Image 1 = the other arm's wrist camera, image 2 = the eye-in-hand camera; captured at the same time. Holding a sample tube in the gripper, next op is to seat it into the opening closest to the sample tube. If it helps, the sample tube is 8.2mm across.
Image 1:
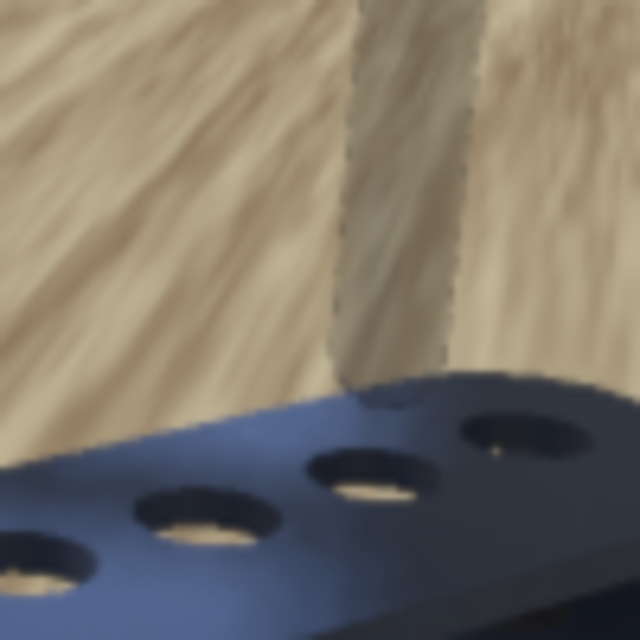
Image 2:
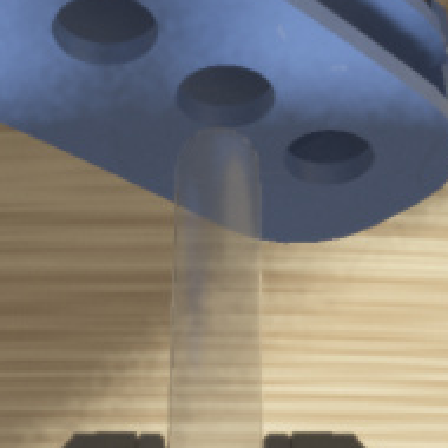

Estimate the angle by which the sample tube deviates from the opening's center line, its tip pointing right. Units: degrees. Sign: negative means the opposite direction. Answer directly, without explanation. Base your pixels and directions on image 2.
0
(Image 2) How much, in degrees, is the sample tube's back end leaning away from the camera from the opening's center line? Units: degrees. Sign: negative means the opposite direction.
0
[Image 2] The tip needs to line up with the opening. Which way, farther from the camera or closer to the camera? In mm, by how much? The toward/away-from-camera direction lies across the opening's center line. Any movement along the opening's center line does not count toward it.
0.1 mm closer
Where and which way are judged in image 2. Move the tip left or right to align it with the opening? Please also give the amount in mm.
0.8 mm right
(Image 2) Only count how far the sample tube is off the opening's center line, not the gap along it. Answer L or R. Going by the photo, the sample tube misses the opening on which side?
L
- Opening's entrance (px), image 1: (375,473)
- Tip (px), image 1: (383,406)
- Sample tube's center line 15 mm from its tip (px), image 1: (403,195)
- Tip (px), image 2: (218,137)
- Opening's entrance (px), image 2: (225,97)
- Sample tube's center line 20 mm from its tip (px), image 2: (216,308)
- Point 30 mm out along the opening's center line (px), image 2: (226,353)
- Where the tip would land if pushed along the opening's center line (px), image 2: (218,98)
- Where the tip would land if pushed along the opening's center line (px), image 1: (376,477)
